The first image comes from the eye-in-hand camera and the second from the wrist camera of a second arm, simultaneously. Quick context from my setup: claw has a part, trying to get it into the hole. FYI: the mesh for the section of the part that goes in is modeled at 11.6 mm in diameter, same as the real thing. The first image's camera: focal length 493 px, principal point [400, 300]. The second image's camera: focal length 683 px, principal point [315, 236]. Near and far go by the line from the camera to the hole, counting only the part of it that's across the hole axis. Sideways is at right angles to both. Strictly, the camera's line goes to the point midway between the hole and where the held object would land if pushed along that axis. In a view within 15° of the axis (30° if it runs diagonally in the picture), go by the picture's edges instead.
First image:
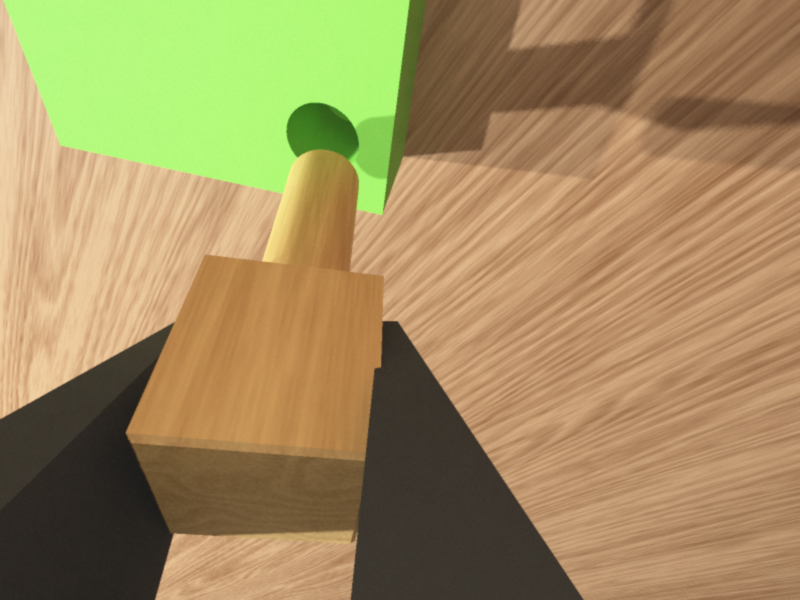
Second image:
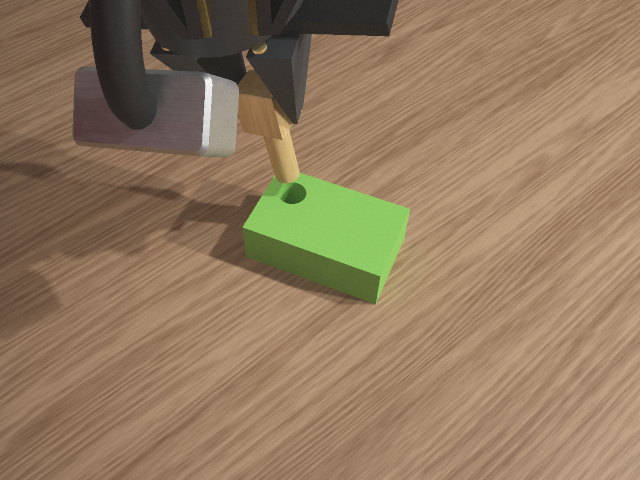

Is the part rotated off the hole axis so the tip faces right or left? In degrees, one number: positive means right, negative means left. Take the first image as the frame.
-9
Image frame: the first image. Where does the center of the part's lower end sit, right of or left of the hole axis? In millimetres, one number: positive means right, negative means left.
4
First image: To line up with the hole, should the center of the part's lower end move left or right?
left
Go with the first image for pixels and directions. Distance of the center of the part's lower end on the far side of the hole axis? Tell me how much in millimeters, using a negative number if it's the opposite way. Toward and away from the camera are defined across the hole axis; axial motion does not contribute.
1
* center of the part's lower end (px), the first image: [324, 181]
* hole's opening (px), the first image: [322, 139]
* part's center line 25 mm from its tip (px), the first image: [303, 282]
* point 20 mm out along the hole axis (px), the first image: [283, 201]
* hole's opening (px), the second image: [292, 193]
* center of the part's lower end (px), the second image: [287, 174]
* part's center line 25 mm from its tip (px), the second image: [276, 134]
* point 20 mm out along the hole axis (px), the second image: [291, 164]
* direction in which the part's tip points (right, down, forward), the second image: [0.16, 0.63, 0.76]
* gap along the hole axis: 10 mm
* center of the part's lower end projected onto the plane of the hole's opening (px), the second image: [287, 187]
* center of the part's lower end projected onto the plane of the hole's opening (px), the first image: [339, 154]
